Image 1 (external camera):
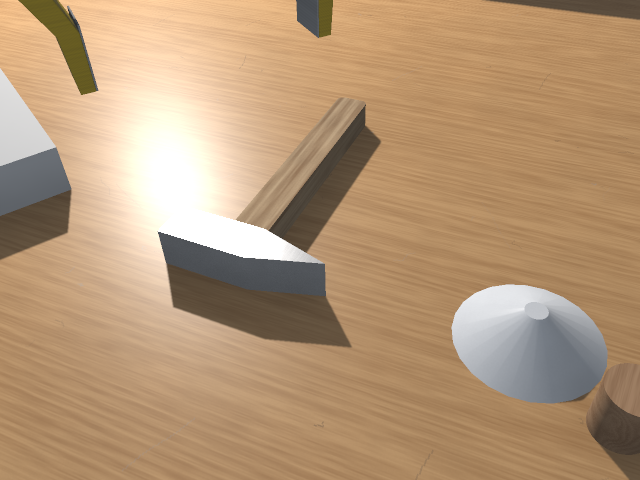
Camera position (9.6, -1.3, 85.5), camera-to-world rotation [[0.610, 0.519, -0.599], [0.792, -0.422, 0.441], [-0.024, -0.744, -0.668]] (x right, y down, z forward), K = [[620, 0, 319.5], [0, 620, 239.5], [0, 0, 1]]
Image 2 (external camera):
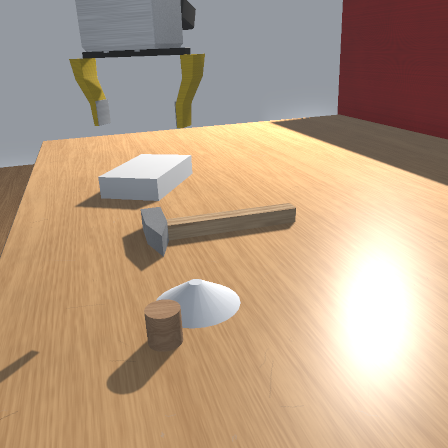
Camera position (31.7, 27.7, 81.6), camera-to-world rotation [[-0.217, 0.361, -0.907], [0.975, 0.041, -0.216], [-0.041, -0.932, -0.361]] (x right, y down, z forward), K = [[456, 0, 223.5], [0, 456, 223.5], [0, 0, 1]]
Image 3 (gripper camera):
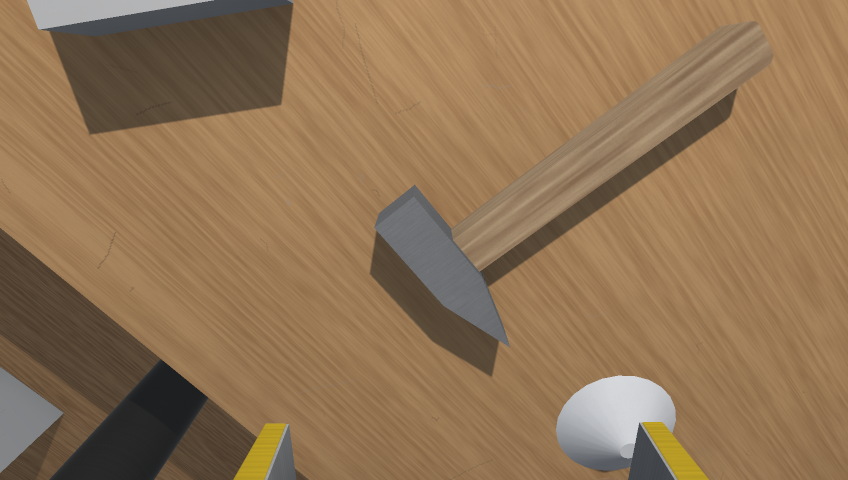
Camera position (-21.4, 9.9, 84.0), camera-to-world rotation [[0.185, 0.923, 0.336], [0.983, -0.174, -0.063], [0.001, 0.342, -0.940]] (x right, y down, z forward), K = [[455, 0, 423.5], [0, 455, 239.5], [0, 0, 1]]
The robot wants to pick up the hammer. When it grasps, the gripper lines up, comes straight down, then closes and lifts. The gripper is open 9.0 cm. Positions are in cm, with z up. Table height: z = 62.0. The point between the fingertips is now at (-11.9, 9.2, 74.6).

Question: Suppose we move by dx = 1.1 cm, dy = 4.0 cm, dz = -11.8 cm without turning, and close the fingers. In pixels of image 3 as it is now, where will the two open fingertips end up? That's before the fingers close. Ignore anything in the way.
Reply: (436, 277) and (613, 277)

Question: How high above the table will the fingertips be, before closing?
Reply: 0.8 cm

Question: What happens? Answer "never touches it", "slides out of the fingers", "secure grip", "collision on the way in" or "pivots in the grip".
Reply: collision on the way in
